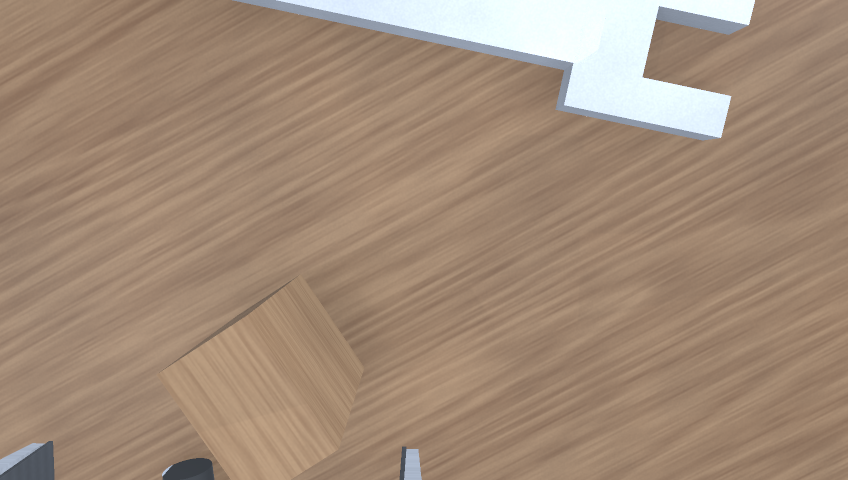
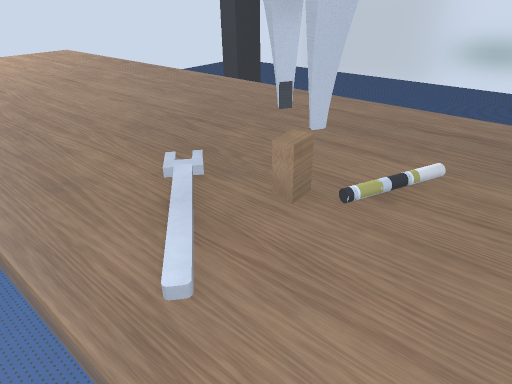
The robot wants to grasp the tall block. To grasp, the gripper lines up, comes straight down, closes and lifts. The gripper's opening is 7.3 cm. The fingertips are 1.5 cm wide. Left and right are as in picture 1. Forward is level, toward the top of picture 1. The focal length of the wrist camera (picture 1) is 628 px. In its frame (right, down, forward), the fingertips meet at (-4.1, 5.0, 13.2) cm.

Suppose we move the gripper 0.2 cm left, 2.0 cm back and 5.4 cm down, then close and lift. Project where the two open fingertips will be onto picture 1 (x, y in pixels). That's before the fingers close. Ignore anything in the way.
(156, 454) and (400, 458)

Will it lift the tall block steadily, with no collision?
No.
